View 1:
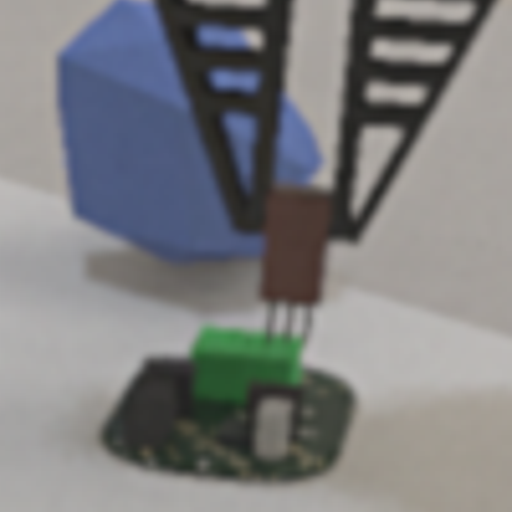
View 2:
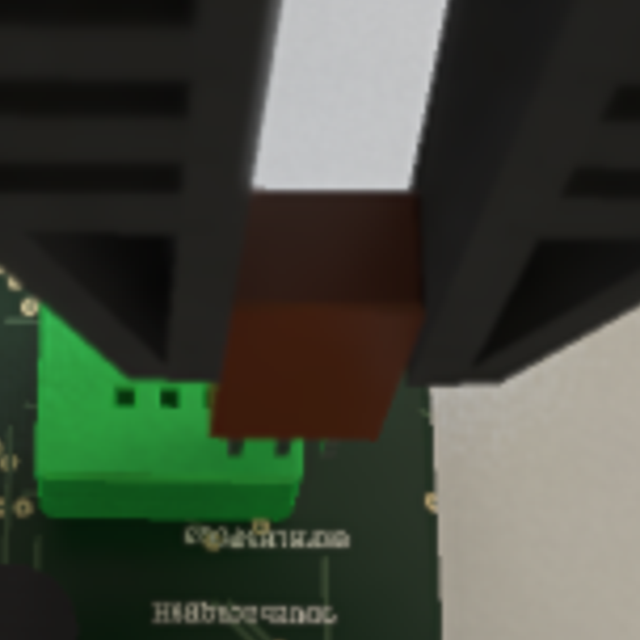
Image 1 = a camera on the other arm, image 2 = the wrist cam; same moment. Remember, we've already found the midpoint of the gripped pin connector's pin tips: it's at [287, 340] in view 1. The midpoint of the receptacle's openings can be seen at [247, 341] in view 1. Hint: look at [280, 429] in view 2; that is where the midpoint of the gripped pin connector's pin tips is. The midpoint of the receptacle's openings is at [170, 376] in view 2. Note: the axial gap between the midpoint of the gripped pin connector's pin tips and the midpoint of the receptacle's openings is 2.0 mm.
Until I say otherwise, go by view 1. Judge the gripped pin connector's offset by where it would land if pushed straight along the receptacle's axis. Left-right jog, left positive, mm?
5.6 mm

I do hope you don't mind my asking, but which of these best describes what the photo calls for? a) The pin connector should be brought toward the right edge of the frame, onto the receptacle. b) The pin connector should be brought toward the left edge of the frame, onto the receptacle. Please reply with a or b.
b

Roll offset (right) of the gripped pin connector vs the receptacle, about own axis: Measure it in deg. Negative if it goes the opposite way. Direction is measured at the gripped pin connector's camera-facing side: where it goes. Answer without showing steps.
0

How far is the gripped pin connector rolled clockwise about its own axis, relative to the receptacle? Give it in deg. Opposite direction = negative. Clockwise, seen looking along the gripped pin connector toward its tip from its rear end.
0

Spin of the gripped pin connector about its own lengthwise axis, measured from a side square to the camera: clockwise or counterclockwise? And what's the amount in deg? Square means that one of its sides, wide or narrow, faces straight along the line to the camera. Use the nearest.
Can't tell exactly from this view: somewhere between 28° clockwise and 29° counterclockwise. I'd look again from closer, or from another side.

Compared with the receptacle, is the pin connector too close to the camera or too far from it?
Too close

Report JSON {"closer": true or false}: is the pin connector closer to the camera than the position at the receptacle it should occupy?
{"closer": true}

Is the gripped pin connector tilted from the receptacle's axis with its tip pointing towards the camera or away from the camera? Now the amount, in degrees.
0°
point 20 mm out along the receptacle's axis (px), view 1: [259, 202]
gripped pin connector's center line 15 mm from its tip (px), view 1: [298, 235]
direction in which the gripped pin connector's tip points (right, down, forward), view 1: [-0.04, 0.90, 0.43]
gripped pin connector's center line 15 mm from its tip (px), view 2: [309, 310]
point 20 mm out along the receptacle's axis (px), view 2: [184, 205]
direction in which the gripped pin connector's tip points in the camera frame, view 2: [0.01, 0.35, 0.94]
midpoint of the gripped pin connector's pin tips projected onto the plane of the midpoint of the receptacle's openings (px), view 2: [277, 443]
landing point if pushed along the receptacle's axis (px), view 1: [286, 354]
